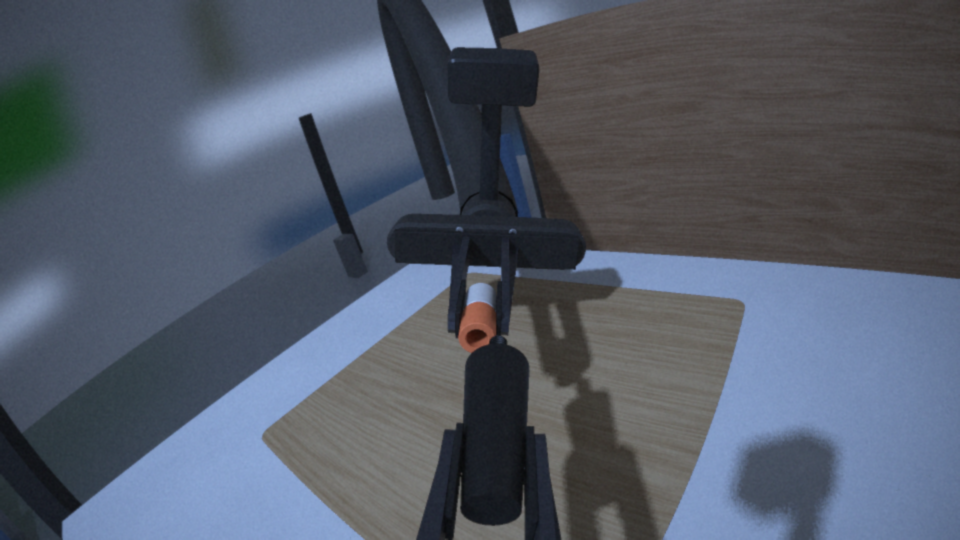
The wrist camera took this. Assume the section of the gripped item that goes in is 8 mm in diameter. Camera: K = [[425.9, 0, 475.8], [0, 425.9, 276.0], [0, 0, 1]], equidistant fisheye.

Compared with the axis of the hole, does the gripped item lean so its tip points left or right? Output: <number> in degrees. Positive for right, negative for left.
0
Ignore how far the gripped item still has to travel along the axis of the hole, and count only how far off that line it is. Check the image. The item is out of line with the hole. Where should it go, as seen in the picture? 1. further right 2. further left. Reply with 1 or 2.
2
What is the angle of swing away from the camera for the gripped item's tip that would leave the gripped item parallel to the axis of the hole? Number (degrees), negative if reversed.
2
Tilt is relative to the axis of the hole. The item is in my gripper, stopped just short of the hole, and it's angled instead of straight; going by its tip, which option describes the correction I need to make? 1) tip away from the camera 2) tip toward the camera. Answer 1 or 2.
1
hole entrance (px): (477, 339)
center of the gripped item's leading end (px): (498, 342)
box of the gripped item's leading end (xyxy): [488, 335, 507, 350]
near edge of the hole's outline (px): (477, 329)
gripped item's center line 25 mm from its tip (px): (496, 381)
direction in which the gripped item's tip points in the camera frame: [0.06, -0.44, 0.90]
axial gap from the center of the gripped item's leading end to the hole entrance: 0.9 mm
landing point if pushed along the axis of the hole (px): (498, 341)
